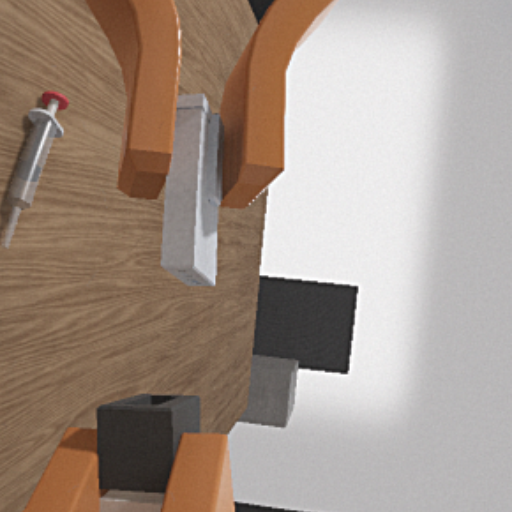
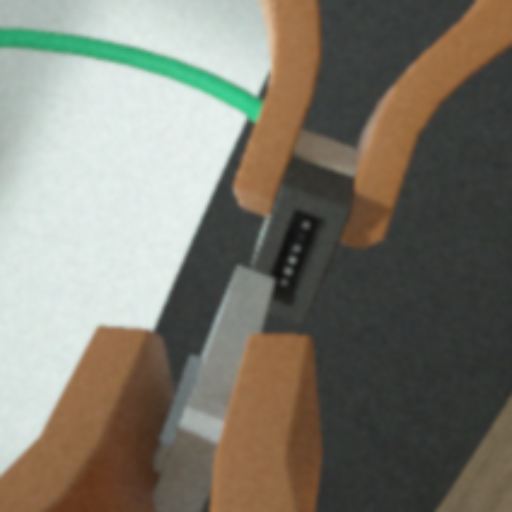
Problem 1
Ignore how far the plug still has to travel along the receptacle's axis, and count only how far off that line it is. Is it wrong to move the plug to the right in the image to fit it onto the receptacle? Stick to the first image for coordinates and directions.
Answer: Yes
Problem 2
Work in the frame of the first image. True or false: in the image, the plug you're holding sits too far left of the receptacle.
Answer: False
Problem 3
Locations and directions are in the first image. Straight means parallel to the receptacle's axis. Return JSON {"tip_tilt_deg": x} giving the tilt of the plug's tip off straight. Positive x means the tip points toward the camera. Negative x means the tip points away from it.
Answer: {"tip_tilt_deg": 3.1}
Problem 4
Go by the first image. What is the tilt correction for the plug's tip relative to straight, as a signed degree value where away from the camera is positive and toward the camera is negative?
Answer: +3.1°
